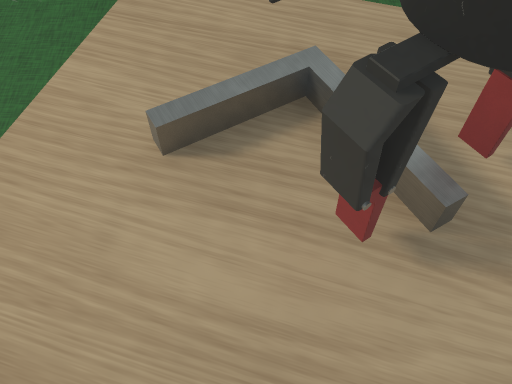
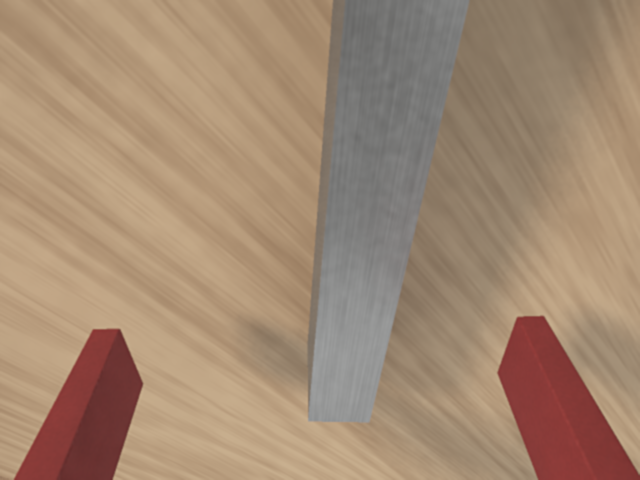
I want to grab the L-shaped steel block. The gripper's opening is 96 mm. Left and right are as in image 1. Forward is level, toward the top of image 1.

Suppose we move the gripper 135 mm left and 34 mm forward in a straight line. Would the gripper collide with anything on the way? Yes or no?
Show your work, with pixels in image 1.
Path of the gripper's tip: (417, 182) to (195, 138)
Height above the table: 23 mm to 23 mm
After 45 mm, a finger hits the L-shaped steel block at (390, 118).
Answer: Yes
